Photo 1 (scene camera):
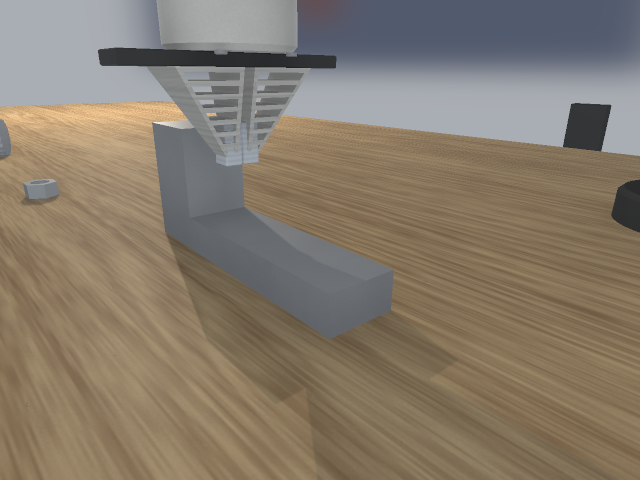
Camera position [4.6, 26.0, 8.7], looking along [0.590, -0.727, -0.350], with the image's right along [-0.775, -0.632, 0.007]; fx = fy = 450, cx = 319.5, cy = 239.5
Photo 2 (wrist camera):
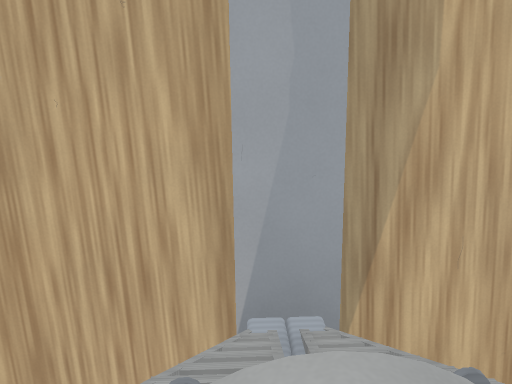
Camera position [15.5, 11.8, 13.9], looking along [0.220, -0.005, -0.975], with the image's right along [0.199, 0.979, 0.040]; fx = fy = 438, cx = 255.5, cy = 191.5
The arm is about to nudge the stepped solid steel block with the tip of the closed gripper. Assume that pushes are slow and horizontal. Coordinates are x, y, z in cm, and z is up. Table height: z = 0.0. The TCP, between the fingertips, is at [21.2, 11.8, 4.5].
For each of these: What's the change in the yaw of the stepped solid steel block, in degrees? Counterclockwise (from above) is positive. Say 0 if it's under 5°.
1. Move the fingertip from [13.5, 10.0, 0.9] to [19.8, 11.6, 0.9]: -21
